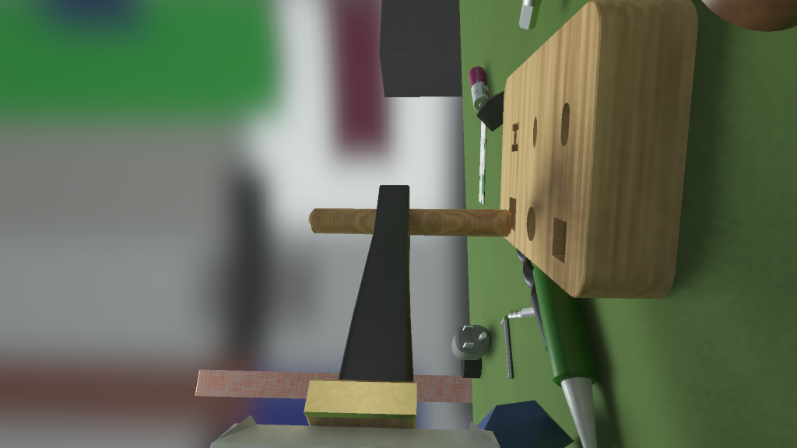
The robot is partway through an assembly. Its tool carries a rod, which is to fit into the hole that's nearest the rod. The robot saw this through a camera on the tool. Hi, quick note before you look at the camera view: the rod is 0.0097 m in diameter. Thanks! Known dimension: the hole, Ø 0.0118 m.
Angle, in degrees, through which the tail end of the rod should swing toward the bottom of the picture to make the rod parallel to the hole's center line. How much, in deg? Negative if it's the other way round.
0
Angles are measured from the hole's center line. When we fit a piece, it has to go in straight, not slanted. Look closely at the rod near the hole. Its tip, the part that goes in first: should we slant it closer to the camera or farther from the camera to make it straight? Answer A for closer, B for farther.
B
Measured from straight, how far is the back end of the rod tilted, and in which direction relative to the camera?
10°, away from the camera
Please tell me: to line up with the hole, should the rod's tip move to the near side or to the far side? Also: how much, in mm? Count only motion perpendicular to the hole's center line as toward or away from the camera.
near side, 4.7 mm
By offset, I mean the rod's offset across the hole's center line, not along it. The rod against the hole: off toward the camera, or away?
away
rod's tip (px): [511, 223]
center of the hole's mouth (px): [530, 223]
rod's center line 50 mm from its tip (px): [374, 221]
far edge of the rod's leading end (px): [510, 223]
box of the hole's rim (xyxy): [526, 206, 535, 241]
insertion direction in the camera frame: [1.00, 0.01, -0.05]
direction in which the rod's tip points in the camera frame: [0.98, 0.01, -0.22]
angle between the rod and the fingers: 98°
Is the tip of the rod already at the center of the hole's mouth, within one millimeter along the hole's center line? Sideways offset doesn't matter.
no
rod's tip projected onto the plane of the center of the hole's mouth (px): [527, 223]
